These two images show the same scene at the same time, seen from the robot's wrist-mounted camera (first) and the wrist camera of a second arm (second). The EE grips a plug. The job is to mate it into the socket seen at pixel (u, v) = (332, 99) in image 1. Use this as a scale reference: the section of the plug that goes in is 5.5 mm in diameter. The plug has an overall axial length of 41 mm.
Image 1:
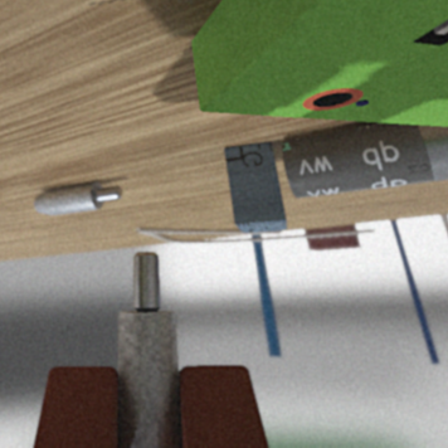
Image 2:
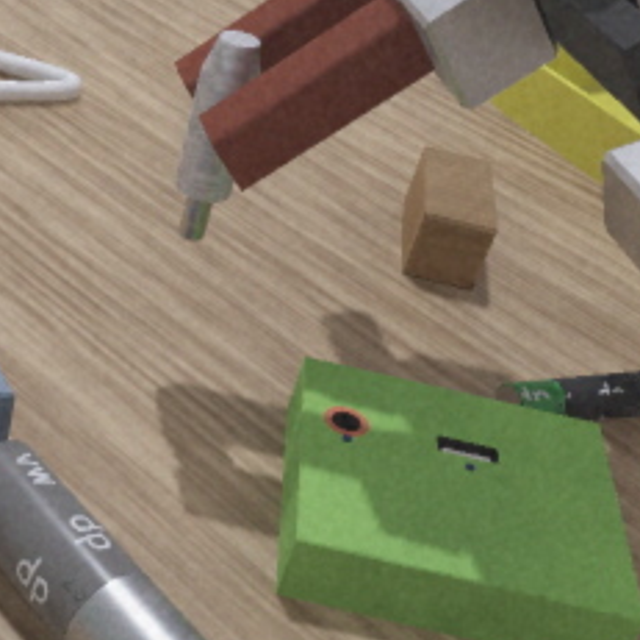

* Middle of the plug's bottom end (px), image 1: [146, 252]
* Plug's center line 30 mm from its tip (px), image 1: [149, 433]
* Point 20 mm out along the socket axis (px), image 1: [366, 226]
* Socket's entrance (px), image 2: [346, 421]
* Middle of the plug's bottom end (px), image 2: [190, 237]
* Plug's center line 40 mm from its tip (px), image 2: [238, 46]
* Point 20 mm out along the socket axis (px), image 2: [377, 340]
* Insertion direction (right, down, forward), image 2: [-0.15, 0.74, 0.65]
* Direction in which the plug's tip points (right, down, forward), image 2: [-0.16, 0.76, 0.63]
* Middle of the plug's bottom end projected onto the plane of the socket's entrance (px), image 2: [169, 318]
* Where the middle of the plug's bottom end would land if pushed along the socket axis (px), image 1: [141, 158]

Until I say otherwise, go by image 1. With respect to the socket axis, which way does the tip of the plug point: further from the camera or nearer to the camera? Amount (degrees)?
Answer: Further, 1 deg

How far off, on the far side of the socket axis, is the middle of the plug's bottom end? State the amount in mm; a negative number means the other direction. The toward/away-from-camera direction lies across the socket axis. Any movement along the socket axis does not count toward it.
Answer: +23.9

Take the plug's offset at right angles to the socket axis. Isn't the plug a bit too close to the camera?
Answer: No

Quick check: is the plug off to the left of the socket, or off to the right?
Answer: It's off to the left.

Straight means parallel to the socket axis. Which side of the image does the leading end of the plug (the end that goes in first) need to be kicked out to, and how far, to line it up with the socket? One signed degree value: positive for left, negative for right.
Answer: 2°

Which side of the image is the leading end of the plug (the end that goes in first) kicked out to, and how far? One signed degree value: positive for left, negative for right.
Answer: -2°

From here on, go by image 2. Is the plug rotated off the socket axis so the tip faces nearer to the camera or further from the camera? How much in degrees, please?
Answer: Nearer, 2 deg

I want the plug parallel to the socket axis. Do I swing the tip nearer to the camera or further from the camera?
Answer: Further

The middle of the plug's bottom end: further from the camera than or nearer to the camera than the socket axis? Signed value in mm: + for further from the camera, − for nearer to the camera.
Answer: +17.4

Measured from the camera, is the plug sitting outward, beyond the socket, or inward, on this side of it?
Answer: Outward
